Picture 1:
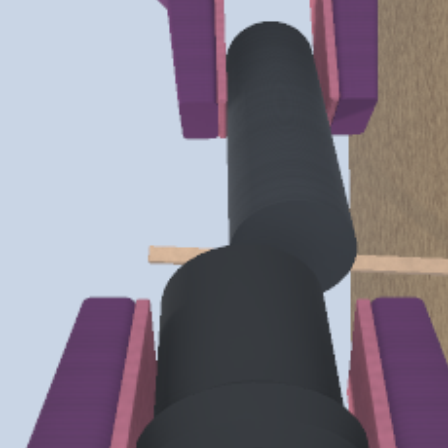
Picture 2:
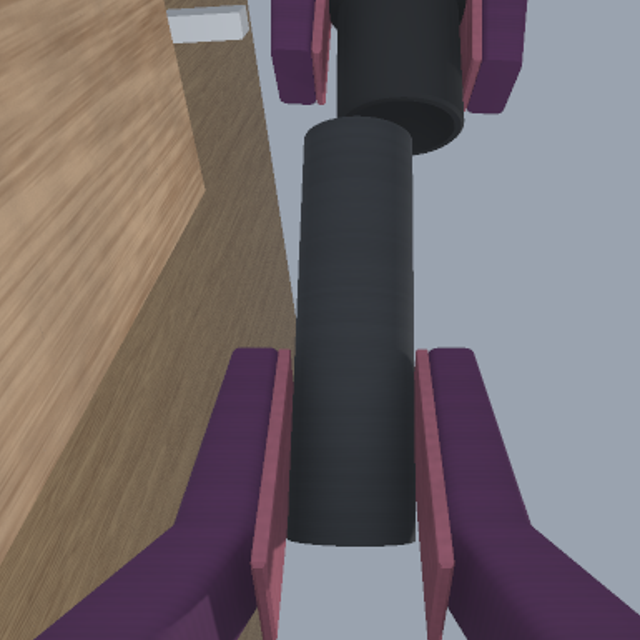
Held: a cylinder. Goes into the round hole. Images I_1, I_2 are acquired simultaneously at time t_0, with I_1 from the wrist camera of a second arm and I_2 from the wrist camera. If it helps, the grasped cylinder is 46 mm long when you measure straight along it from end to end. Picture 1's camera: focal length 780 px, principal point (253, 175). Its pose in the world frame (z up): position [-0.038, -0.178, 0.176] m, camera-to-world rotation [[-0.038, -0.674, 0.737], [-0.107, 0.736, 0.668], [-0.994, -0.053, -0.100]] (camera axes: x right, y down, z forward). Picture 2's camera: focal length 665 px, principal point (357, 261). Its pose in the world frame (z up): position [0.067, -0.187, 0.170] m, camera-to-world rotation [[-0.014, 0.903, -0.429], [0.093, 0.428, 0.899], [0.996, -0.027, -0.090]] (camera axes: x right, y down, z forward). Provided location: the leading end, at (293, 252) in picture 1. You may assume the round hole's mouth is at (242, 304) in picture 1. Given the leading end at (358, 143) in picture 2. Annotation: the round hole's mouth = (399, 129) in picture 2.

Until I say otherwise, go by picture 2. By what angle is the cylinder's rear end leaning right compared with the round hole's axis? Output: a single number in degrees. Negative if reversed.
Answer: -1
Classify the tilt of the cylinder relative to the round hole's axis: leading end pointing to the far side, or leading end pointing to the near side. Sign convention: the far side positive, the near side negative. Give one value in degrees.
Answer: 0
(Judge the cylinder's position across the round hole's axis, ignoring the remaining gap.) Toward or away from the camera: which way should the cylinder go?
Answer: Away from the camera
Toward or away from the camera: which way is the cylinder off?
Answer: Toward the camera
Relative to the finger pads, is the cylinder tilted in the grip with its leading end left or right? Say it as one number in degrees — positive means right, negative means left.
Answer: 1
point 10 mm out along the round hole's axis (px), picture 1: (239, 243)
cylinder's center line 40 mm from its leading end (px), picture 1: (271, 81)
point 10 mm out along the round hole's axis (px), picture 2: (401, 199)
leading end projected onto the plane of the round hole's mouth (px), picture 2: (358, 115)
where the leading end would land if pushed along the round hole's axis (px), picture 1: (296, 277)
